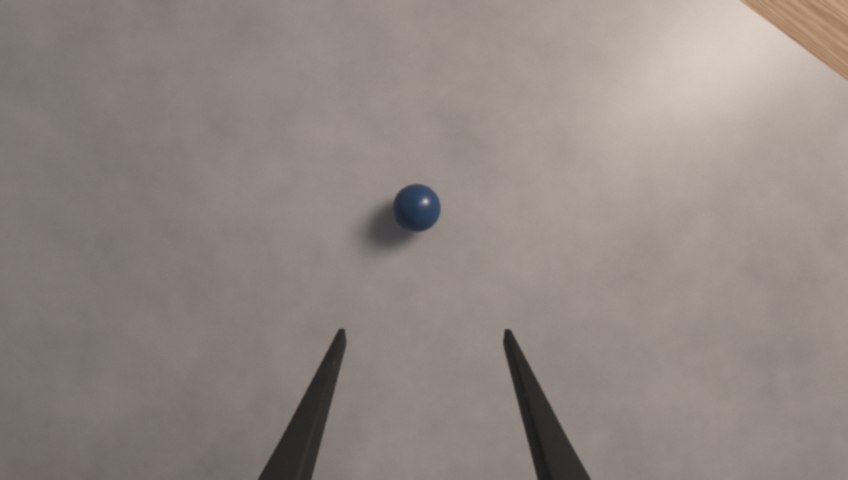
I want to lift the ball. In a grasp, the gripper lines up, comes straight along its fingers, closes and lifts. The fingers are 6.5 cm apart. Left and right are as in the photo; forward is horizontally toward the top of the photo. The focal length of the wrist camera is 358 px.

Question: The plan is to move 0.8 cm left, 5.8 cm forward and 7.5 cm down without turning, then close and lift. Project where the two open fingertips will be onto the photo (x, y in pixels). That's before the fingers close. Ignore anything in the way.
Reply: (360, 211) and (464, 211)

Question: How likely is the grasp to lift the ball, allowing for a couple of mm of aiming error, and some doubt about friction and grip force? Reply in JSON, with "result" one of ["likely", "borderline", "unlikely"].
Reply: {"result": "likely"}

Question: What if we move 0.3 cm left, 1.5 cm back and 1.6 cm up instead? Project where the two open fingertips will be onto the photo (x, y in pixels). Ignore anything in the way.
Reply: (327, 387) and (504, 388)

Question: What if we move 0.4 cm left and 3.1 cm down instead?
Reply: (350, 319) and (481, 320)

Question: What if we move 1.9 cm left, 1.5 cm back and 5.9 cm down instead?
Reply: (334, 334) and (447, 335)
